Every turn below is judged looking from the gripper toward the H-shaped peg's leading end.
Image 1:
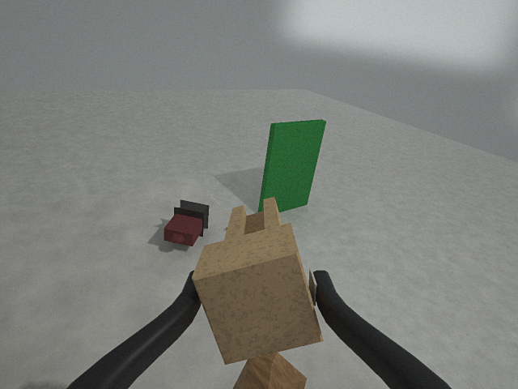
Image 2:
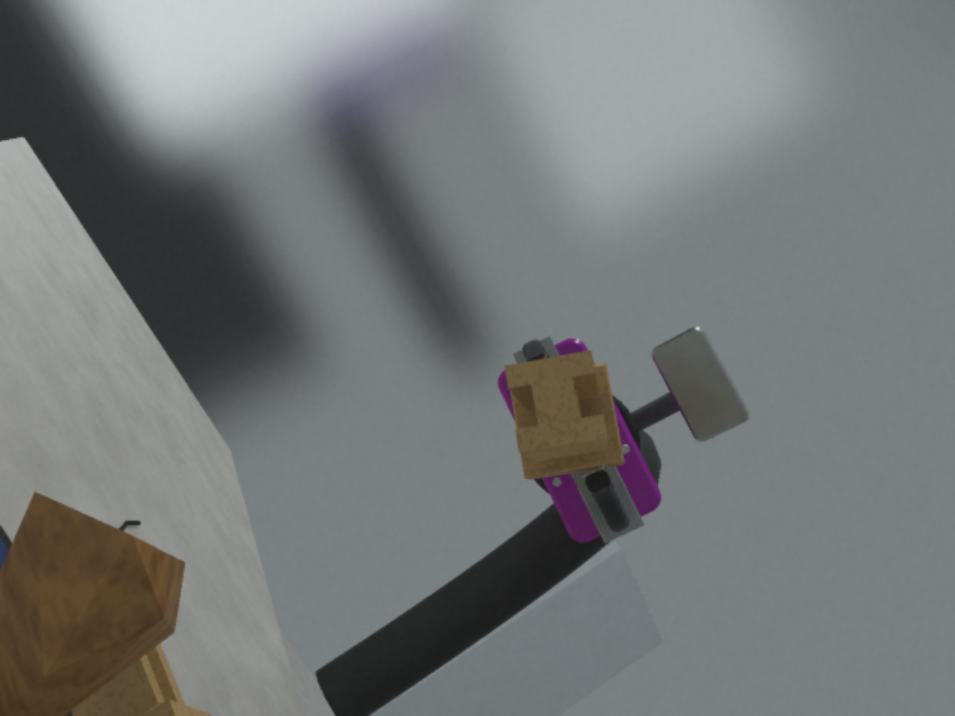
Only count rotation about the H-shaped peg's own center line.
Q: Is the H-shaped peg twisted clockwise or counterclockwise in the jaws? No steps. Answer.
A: counterclockwise
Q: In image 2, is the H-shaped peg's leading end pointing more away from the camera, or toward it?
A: toward
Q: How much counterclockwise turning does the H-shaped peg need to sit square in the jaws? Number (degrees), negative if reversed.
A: -16
